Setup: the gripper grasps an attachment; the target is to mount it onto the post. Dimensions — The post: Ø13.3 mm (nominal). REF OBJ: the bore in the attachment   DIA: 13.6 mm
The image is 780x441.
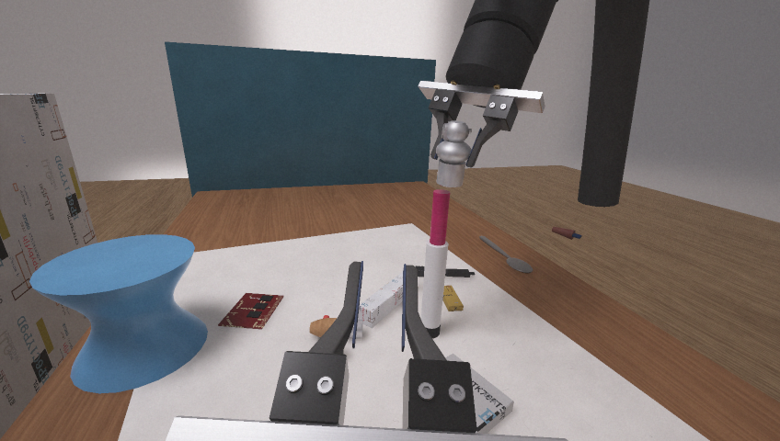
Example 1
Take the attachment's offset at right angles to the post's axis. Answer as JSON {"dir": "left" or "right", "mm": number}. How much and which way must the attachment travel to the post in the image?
{"dir": "left", "mm": 5.2}
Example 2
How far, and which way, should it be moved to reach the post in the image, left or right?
5.2 mm left
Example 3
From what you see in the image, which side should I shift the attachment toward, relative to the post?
The left
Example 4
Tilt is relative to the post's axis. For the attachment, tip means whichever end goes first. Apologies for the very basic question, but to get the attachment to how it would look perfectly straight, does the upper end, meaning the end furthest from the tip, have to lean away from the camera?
Yes
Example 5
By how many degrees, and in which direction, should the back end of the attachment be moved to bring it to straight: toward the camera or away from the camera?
4.4°, away from the camera
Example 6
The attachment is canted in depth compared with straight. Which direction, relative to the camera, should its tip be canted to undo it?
Toward the camera
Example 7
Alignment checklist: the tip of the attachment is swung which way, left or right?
left
